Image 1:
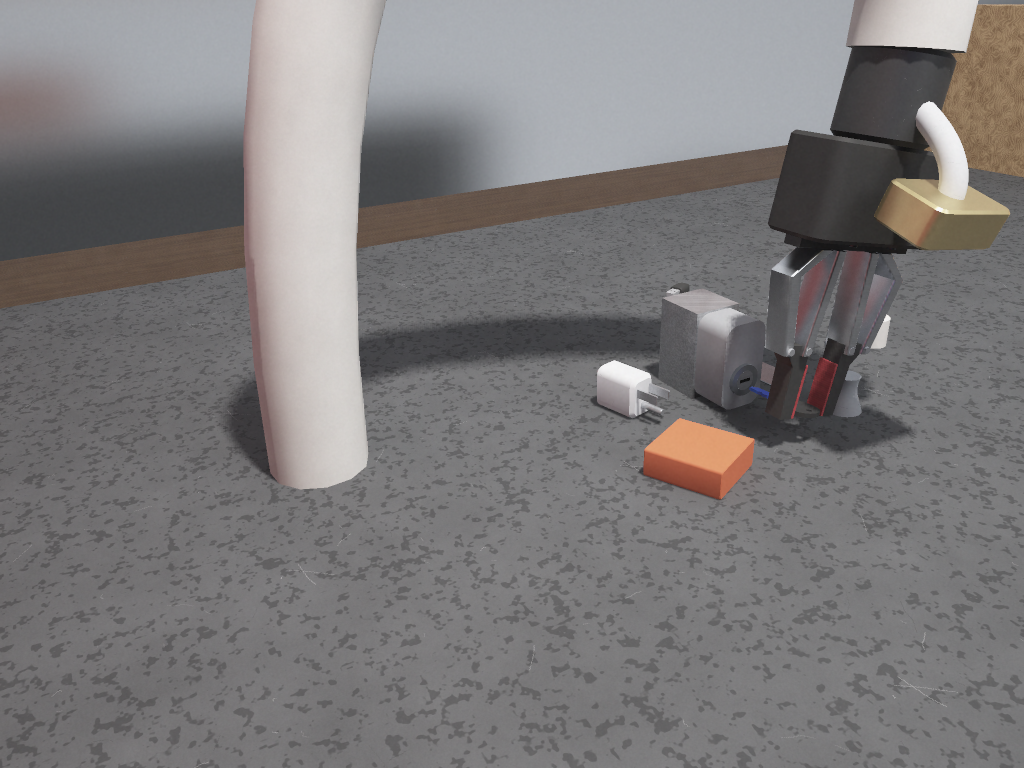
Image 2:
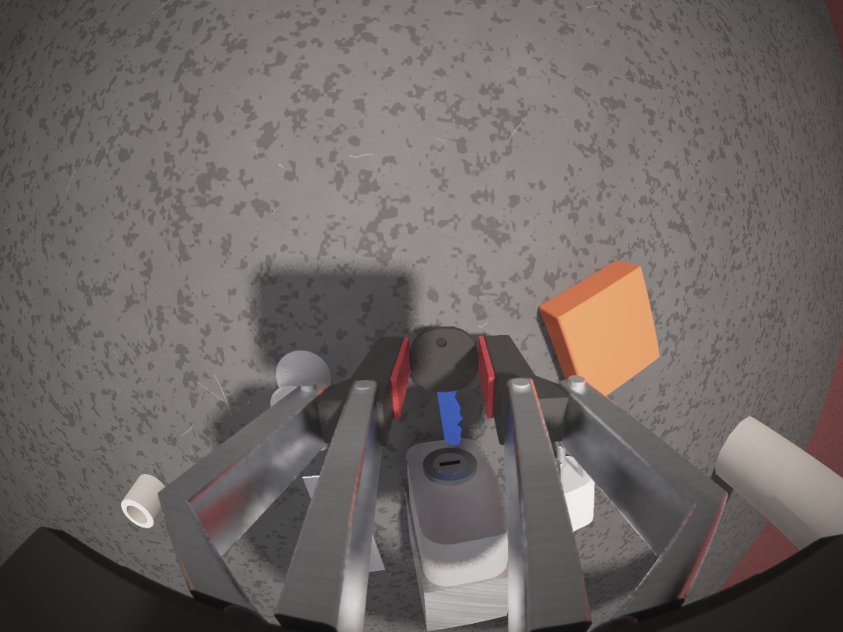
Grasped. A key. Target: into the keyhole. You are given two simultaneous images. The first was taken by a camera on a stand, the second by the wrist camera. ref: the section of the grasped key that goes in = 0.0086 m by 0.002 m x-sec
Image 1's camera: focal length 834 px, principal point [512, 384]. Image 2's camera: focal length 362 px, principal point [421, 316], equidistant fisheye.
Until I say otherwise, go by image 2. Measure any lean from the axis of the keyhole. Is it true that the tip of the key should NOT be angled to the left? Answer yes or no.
no
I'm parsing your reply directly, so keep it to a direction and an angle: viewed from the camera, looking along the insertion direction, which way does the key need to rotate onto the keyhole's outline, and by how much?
counterclockwise 12°
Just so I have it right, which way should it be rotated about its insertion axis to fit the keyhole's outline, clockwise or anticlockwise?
Anticlockwise
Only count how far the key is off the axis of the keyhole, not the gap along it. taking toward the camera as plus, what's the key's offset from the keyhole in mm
-2.1 mm
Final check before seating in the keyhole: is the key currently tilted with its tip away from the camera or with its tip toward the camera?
It is tilted with its tip 2° away from the camera.
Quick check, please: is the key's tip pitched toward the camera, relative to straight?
No
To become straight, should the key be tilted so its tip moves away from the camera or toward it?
It should be tilted so its tip moves toward the camera.
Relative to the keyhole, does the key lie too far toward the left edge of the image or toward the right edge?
It lies too far toward the right edge.
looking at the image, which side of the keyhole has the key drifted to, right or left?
right
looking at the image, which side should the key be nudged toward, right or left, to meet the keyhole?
left
